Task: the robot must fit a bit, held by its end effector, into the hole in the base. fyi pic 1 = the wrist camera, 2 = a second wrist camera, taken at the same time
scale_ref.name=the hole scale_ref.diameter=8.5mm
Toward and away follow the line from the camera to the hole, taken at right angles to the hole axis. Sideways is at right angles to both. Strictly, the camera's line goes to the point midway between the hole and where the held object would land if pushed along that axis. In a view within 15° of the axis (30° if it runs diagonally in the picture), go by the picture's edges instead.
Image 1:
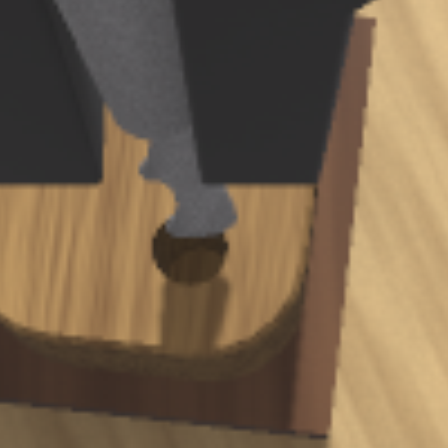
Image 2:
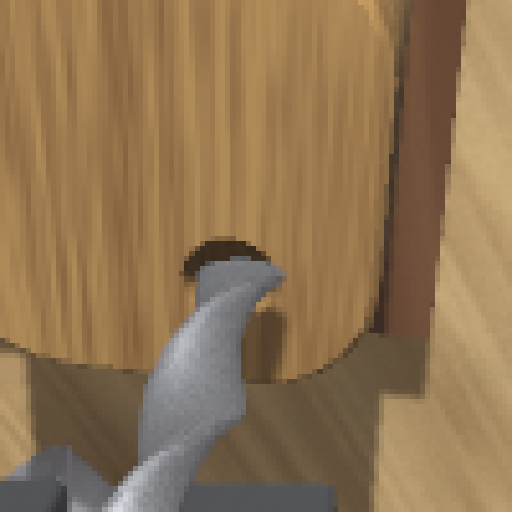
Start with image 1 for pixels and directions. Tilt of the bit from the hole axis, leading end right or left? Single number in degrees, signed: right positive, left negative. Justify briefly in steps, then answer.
Leading end at [201, 221]
50 mm back along its center line: [130, 30]
If it were straight, that would be at [150, 29]
The difference has a component of 20.1 px left
At about 13.93 px/mm, that's 20.1 / 13.93 = 1.4 mm
Its back end leans asin(1.4 / 50) = 2° that way, so its leading end points right
=> +2
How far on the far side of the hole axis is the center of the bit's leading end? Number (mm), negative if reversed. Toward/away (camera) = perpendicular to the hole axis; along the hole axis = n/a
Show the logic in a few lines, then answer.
Image 1: leading end at [201, 221], hole at [189, 248]
Image 2: leading end at [240, 276], hole at [231, 279]
Let g be the gap along the axis, d the offset away from image 1's camera, and s the offset to the right in image 1
s ≈ 2.1 mm
In image 1 it looks 2.4 mm out along the axis: 0.26 g + 0.96 d - 0.03 s = 2.4
In image 2 it looks -0.5 mm out along the axis: 0.57 g - 0.66 d - 0.49 s = -0.5
Solving: g = 3.0 mm, d = 1.8 mm
=> +1.8
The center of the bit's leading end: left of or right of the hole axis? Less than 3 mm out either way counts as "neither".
neither
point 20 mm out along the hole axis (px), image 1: [172, 195]
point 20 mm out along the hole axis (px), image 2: [187, 419]
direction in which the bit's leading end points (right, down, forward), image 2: [0.04, -0.61, 0.79]
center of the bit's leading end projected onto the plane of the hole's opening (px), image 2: [246, 257]
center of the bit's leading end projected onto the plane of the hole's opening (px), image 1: [203, 228]
